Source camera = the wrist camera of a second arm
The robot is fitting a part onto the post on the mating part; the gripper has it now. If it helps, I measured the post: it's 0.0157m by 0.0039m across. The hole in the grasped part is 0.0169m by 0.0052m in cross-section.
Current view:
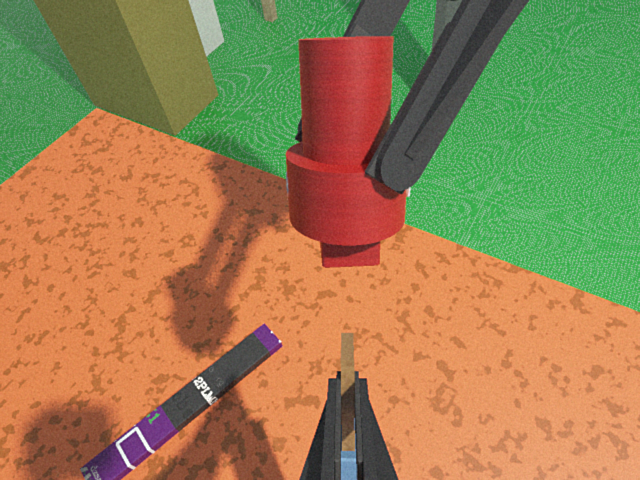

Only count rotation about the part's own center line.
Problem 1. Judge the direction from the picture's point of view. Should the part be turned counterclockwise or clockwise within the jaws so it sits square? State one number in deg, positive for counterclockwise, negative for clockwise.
23
